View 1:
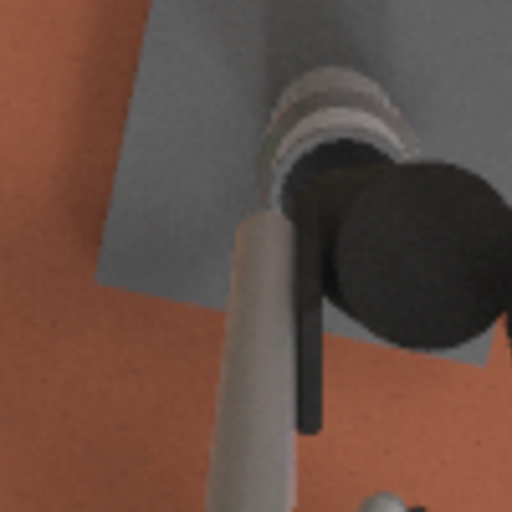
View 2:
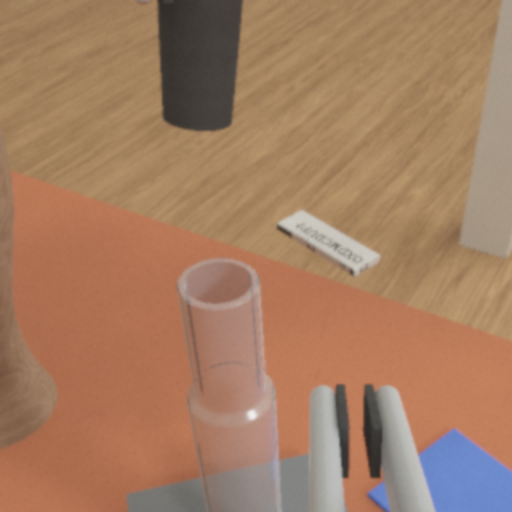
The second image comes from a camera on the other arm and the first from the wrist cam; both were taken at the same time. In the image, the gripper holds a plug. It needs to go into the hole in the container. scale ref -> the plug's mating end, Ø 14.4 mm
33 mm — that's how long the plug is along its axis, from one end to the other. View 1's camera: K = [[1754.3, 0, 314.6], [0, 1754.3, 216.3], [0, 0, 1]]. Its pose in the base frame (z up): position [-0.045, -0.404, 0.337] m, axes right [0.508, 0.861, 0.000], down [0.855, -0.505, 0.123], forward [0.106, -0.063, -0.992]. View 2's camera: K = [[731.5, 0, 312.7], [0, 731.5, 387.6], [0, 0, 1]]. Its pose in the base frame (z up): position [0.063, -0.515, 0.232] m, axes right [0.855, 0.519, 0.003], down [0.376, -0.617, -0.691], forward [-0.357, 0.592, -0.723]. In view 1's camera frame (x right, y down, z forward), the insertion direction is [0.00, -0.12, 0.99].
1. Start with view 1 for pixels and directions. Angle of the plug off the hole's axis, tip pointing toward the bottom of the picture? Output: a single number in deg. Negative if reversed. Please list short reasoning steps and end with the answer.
Tip at (350, 234)
30 mm back along its center line: (421, 254)
If it were straight, that would be at (358, 283)
The difference has a component of 28.0 px toward the top of the picture
At about 12.18 px/mm, that's 28.0 / 12.18 = 2.3 mm
Its rear end leans asin(2.3 / 30) = 4° that way, so its tip points toward the bottom of the picture
Answer: 4
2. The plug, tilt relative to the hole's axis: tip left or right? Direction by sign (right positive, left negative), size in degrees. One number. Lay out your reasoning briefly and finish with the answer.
Tip at (350, 234)
30 mm back along its center line: (421, 254)
If it were straight, that would be at (358, 283)
The difference has a component of 63.6 px right
At about 12.32 px/mm, that's 63.6 / 12.32 = 5.2 mm
Its rear end leans asin(5.2 / 30) = 10° that way, so its tip points left
Answer: -10
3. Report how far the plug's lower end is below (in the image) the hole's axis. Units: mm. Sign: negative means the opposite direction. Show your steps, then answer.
Tip at (350, 234), hole at (343, 202)
Gap along the axis ≈ 37.8 mm
Pushed straight in, it lands at (344, 192)
Its miss has a component of 10.4 px toward the top of the picture
Scale that way ≈ 8.32 px/mm
Offset = 10.4 / 8.32 = 1.2 mm
Answer: -1.2
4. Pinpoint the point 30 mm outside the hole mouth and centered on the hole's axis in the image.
(348, 236)
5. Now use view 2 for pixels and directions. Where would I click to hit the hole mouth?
(218, 282)
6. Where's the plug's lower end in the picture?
(197, 119)
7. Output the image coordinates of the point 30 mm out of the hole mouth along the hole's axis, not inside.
(204, 160)
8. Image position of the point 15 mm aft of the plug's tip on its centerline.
(199, 33)
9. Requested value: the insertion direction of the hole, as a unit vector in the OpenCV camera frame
[0.00, 0.69, 0.72]
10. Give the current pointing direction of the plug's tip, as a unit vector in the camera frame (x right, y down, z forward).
[-0.12, 0.79, 0.61]
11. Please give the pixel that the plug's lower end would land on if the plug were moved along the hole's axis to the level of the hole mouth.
(216, 278)
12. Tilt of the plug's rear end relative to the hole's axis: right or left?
right
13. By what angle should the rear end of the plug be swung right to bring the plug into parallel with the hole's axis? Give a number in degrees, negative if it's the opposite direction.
-8
